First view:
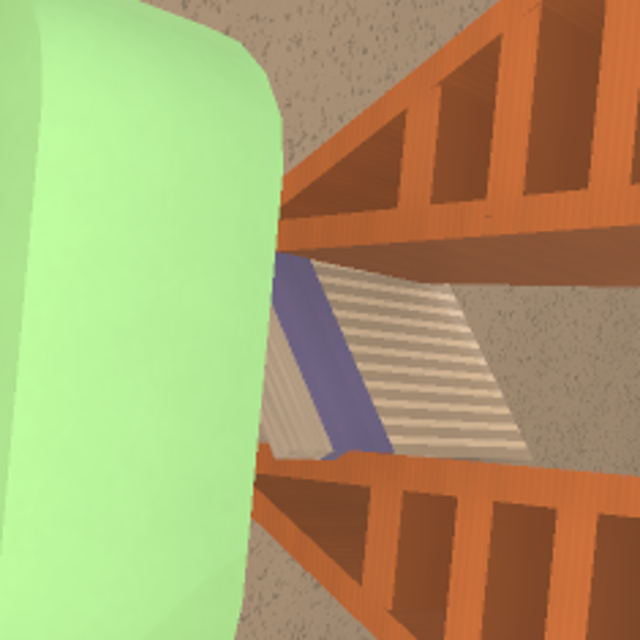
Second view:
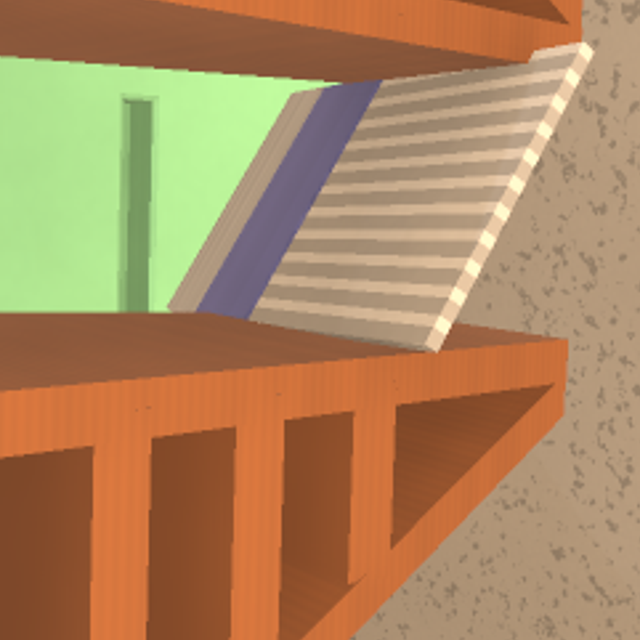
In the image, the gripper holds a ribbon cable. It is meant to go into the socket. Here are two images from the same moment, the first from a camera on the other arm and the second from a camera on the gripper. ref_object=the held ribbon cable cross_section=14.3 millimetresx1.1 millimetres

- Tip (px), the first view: (238, 345)
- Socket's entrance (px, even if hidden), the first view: (130, 352)
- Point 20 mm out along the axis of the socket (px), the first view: (351, 384)
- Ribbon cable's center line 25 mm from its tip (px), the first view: (476, 368)
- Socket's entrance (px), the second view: (137, 221)
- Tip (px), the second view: (238, 203)
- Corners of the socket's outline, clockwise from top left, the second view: (125, 98), (154, 100), (149, 342), (120, 343)
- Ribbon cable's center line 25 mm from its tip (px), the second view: (498, 193)
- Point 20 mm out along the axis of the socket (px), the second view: (291, 235)
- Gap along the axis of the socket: 10.7 mm
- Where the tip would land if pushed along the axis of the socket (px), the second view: (162, 199)
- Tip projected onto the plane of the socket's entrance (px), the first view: (111, 325)
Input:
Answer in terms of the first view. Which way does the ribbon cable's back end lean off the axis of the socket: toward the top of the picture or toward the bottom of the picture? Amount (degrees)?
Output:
Up, 2 degrees
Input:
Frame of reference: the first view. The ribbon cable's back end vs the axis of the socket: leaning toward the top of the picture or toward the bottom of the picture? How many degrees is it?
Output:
Up, 2 degrees
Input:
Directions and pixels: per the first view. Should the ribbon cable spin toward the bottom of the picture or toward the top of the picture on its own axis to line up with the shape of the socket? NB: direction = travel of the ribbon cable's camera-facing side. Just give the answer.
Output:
Down
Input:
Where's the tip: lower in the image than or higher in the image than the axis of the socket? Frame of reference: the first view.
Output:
Higher
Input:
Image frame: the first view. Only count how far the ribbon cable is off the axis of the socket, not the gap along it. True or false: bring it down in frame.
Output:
True
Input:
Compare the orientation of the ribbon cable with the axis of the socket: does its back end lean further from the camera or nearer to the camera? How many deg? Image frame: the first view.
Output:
Nearer, 1 degree
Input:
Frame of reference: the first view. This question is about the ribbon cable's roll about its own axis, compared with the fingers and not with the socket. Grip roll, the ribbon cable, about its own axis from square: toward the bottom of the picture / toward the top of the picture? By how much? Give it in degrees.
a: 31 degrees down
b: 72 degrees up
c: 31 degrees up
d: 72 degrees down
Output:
c
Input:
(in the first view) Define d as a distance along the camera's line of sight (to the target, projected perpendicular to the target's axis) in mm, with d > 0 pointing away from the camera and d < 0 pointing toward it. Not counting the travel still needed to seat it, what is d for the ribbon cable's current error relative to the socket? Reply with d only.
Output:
1.7
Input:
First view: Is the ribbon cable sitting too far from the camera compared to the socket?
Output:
Yes
